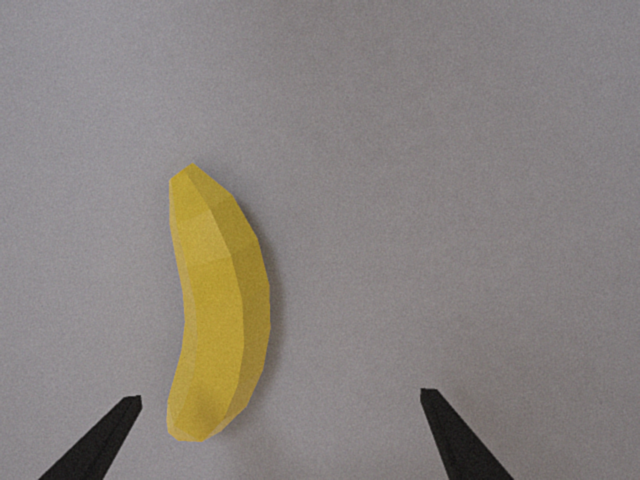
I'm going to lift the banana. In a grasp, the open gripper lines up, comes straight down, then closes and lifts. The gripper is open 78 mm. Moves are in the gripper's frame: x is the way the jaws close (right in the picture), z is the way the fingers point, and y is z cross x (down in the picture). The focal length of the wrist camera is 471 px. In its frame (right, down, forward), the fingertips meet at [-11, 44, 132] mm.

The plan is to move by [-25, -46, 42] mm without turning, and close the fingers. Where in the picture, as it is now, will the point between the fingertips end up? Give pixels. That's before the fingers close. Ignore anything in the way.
[211, 207]

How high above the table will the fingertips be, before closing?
19 mm

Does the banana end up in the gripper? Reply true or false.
false
